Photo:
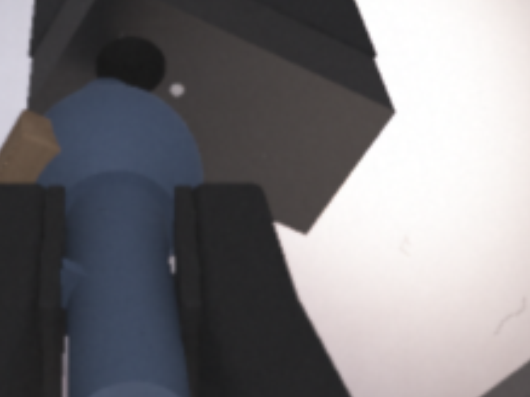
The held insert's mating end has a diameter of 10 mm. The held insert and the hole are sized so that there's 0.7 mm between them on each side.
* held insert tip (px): (105, 105)
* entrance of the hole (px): (130, 67)
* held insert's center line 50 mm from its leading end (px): (126, 366)
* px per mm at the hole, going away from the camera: 5.4
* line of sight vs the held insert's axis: 33°

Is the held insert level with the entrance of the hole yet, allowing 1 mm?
no
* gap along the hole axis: 6.6 mm
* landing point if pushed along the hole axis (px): (105, 79)

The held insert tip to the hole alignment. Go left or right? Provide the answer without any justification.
right

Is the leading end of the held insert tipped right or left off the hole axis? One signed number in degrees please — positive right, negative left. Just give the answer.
-3

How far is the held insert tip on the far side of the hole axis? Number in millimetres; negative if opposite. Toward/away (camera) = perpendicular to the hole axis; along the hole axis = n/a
2.1

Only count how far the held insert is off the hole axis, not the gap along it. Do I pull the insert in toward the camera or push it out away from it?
Pull it in toward the camera, 2.1 mm.
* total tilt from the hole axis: 5°
